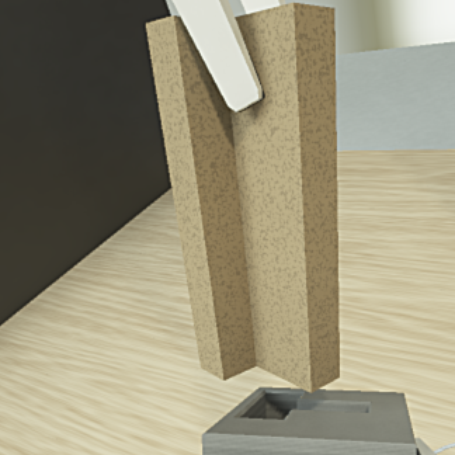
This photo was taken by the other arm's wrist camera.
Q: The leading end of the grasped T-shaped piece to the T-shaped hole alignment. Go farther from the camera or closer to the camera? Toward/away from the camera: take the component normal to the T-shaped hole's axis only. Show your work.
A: Tip at (283, 365), T-shaped hole at (310, 404)
Gap along the axis ≈ 15.3 mm
Pushed straight in, it lands at (283, 408)
Its miss has a component of 3.7 px closer to the camera
Scale that way ≈ 0.67 px/mm
Offset = 3.7 / 0.67 = 5.5 mm
So: Farther

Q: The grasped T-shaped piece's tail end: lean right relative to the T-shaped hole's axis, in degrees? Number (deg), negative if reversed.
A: -3

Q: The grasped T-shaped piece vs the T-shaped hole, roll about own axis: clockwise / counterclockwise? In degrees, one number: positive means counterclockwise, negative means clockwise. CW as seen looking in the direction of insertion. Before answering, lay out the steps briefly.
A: Across its tip, its midline runs from (236, 387) to (324, 346)
Matched to the T-shaped hole, that would run from (271, 396) to (293, 340)
So it's rolled about 38° clockwise
So: -38

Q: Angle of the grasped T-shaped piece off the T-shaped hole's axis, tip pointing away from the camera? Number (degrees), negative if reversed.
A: 18

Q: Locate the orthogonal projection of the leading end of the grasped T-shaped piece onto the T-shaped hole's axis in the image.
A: (310, 363)
